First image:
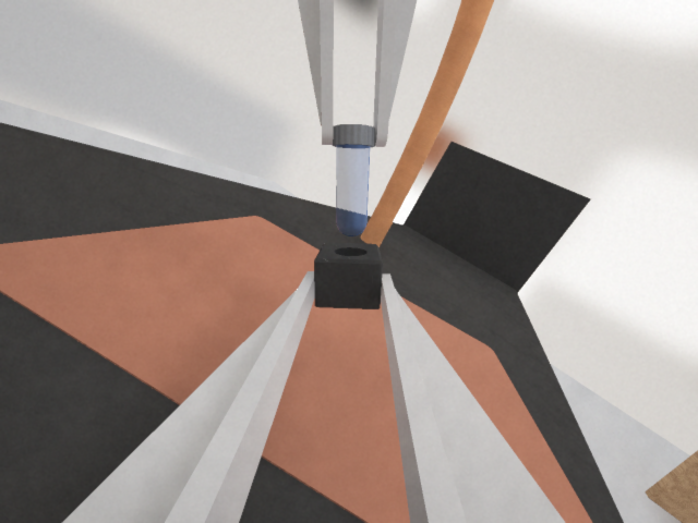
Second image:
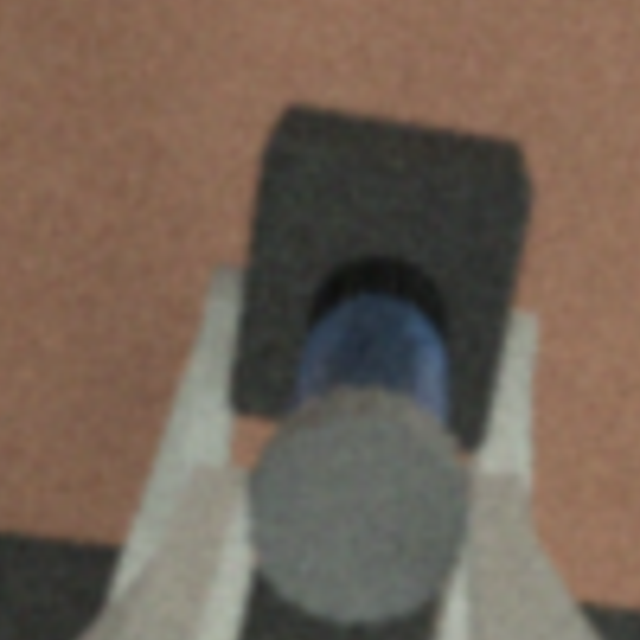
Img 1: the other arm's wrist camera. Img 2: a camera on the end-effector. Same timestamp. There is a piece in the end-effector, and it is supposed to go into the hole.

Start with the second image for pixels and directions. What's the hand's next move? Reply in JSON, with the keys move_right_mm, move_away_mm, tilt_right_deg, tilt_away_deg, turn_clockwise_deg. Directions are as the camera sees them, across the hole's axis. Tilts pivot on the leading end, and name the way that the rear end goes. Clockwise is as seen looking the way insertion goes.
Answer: {"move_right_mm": 0.0, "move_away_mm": -0.3, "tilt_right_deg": 0, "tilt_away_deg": 0, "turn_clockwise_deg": 0}
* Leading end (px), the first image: [351, 235]
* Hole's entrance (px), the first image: [350, 251]
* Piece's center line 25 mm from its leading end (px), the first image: [352, 186]
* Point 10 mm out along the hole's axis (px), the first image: [351, 233]
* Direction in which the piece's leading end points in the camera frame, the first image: [-0.02, 0.95, 0.30]
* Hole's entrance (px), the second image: [378, 323]
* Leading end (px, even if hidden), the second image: [376, 347]
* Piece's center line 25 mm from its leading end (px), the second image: [368, 419]
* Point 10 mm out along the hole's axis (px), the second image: [375, 347]
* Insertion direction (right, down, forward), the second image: [0.02, -0.32, 0.95]
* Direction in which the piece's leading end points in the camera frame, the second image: [0.02, -0.32, 0.95]
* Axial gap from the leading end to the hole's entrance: 8.6 mm
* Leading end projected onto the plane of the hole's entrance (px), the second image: [378, 326]
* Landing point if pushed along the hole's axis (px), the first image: [350, 251]
